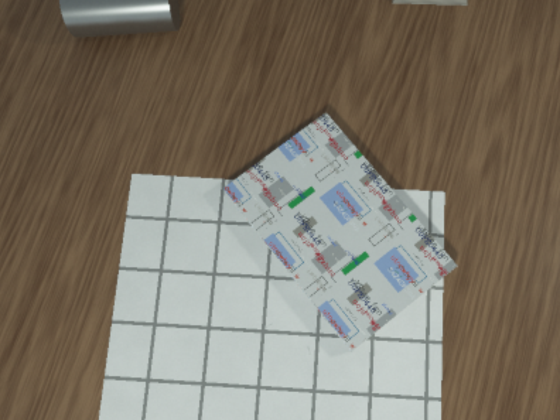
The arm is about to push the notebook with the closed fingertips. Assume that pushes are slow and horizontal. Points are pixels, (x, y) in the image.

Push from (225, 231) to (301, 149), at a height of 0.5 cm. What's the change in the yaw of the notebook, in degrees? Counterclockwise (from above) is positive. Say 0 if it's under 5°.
-38
